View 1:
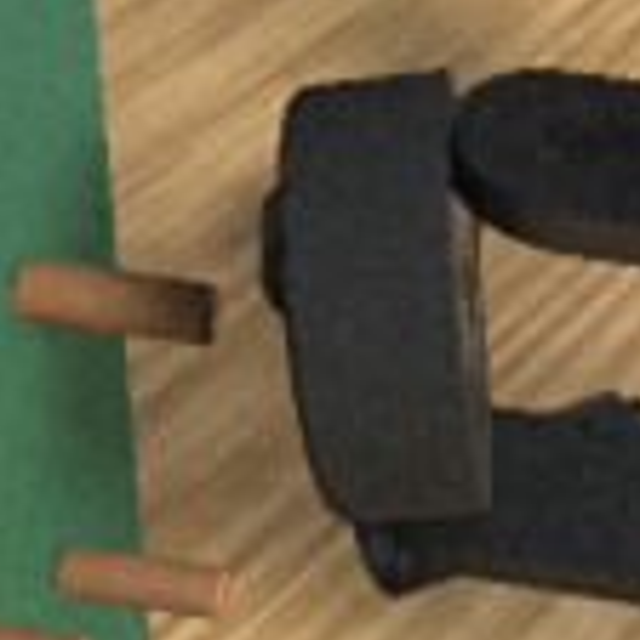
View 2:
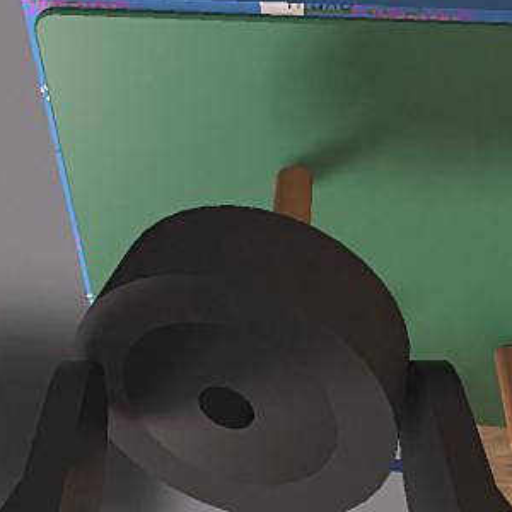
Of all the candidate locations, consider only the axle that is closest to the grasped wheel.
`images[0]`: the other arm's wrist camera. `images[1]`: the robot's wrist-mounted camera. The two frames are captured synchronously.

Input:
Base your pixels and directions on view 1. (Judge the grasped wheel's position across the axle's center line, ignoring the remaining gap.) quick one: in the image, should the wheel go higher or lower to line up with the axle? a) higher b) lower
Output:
b
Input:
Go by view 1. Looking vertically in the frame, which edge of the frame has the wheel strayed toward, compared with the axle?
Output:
The top edge
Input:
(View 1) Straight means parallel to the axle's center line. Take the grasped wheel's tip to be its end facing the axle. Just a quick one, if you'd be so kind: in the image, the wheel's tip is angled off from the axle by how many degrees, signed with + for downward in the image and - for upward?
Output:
+14°
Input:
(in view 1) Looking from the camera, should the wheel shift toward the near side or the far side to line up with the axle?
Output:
Far side
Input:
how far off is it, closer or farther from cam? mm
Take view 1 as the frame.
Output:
closer, 2.6 mm
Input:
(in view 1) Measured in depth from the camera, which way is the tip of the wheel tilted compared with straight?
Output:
Away from the camera
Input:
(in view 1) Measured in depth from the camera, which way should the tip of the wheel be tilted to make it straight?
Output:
Toward the camera
